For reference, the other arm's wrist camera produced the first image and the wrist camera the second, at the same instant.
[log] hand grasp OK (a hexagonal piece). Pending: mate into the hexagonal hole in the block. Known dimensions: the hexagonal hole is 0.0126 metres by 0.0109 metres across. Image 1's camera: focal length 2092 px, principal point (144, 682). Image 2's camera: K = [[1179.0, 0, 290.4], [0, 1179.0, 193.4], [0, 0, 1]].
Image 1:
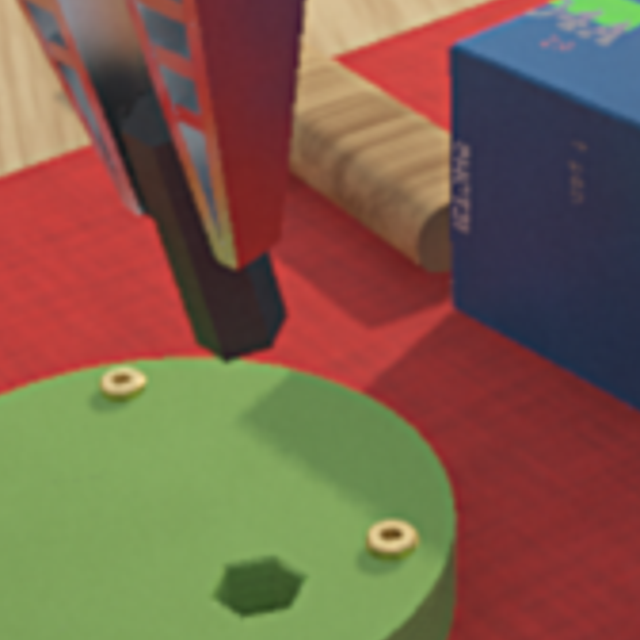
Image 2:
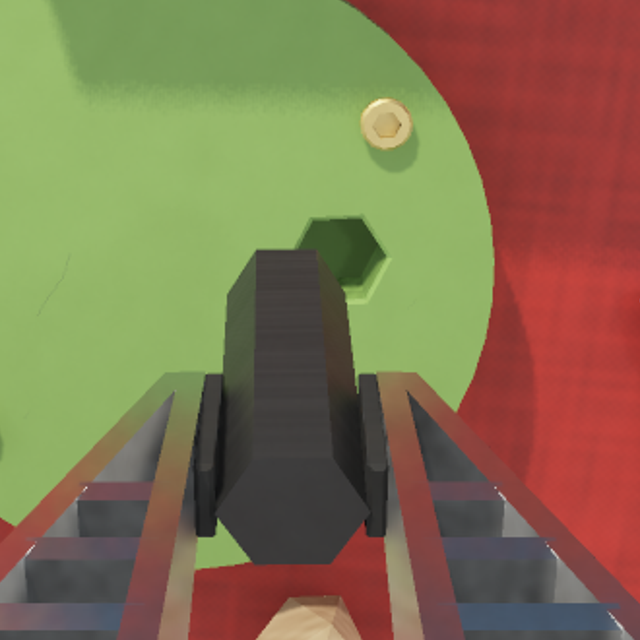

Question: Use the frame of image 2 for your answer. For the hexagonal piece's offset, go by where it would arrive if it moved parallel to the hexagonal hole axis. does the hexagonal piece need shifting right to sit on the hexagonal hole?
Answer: yes
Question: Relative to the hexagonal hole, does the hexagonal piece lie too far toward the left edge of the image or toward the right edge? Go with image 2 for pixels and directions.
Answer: It lies too far toward the left edge.
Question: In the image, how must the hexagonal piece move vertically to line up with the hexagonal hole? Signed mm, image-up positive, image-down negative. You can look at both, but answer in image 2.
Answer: -5.9 mm
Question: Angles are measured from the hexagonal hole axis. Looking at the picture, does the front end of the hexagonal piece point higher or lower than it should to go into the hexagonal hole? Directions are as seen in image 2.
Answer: higher
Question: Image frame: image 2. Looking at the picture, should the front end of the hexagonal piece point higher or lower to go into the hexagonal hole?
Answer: lower
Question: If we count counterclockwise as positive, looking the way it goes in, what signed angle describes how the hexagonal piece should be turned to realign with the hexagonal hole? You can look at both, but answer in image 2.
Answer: 3°
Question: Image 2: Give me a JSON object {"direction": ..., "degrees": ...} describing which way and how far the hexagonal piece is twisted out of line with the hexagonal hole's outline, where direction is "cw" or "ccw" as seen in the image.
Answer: {"direction": "cw", "degrees": 3}
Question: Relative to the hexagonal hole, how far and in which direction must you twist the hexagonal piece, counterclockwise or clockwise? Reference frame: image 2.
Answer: Twist it 3° counterclockwise.
